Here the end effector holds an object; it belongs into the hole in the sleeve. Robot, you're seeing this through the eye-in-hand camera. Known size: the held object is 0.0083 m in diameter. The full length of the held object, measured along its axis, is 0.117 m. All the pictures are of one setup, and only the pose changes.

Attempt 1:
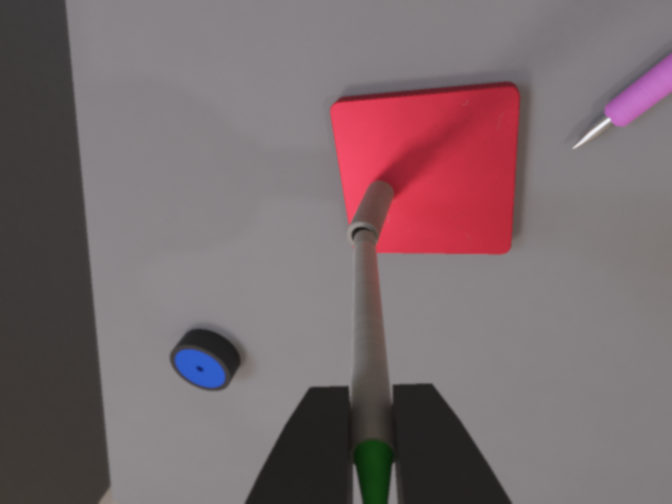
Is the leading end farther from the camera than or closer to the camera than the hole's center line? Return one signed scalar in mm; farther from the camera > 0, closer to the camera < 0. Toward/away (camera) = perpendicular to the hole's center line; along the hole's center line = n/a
-0.9
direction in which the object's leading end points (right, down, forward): [0.01, -0.40, 0.92]

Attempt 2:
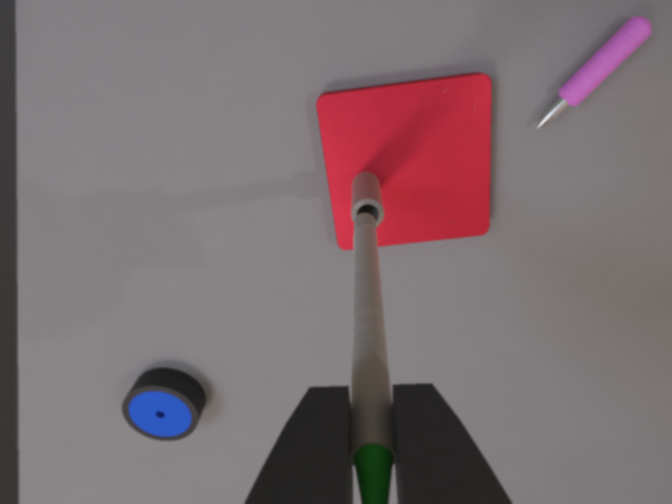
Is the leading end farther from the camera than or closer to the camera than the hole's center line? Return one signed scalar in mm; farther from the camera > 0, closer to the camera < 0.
-0.3
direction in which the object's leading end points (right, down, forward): [0.01, -0.47, 0.88]

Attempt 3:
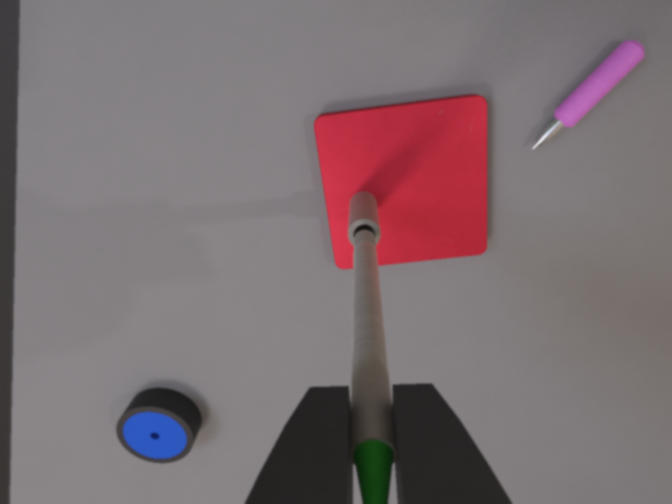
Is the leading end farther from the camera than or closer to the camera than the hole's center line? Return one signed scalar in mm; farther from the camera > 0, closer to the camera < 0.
0.0
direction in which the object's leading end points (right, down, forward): [0.01, -0.40, 0.92]

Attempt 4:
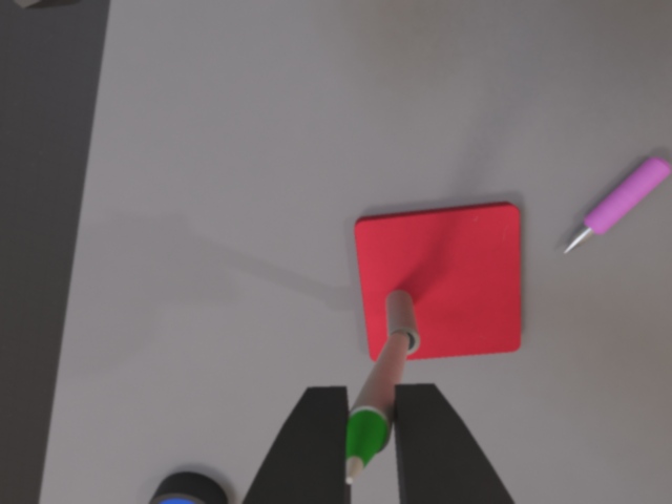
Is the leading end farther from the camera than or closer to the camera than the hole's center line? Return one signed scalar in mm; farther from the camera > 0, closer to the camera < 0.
-3.3
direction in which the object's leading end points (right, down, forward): [0.17, 0.06, 0.98]

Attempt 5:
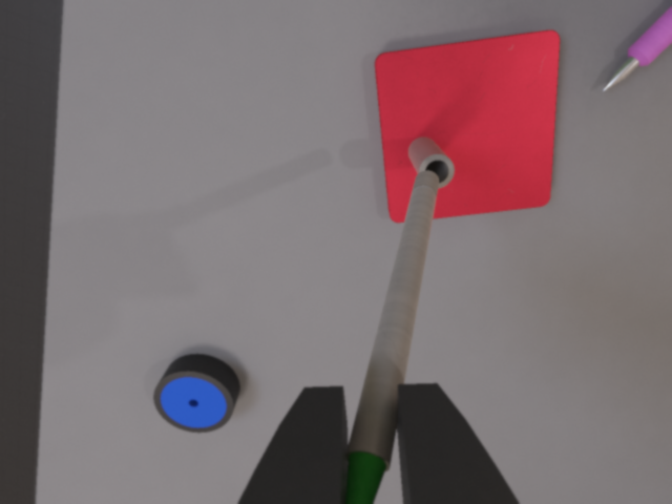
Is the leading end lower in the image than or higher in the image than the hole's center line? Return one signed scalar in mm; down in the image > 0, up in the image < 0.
0.1
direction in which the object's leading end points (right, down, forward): [0.24, -0.63, 0.74]

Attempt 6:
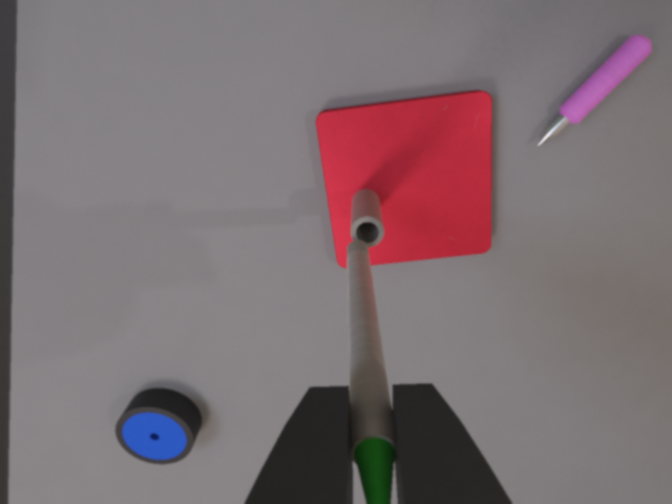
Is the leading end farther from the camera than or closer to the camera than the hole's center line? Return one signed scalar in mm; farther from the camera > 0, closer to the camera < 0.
5.8
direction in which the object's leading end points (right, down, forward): [-0.02, -0.36, 0.93]
